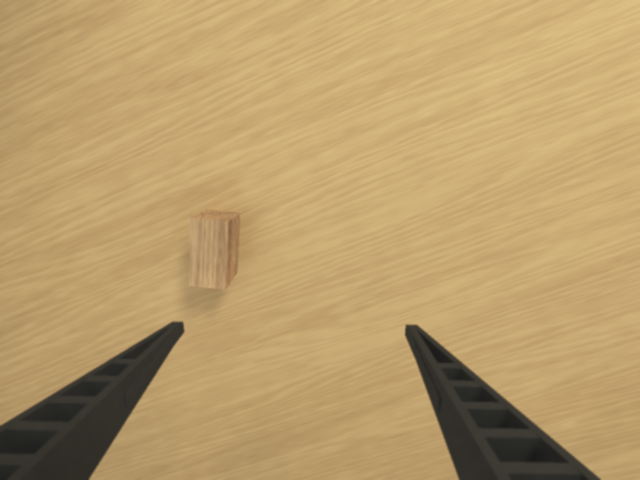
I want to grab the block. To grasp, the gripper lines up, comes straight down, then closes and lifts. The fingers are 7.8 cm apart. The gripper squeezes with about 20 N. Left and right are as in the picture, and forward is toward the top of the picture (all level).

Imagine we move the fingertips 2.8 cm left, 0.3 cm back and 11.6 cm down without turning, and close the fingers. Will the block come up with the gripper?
No
